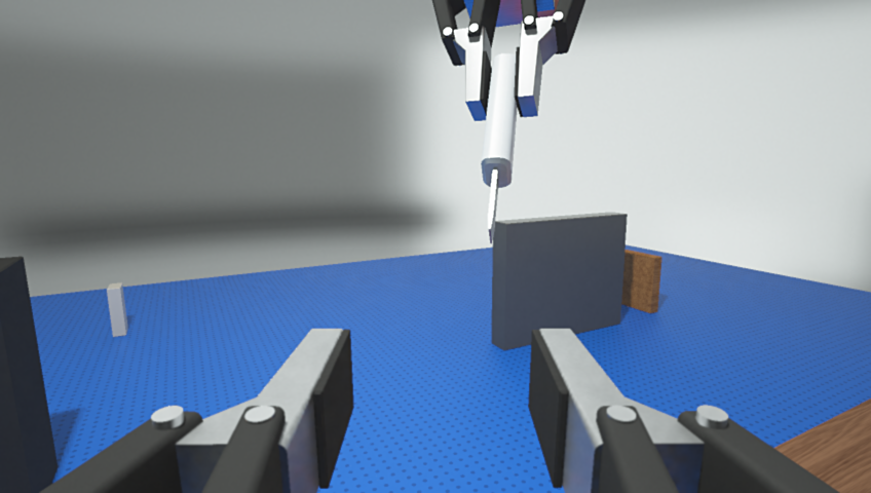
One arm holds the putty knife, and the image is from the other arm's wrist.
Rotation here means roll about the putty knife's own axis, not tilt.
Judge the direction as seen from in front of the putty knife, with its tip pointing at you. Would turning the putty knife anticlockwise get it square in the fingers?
Yes
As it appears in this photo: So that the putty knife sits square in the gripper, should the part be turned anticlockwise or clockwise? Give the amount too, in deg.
7° anticlockwise
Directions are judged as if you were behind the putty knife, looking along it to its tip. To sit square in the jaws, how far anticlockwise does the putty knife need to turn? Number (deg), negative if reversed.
-7
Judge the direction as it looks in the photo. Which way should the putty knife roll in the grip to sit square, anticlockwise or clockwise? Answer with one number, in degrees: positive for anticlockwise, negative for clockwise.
7
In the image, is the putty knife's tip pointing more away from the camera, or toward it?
Toward
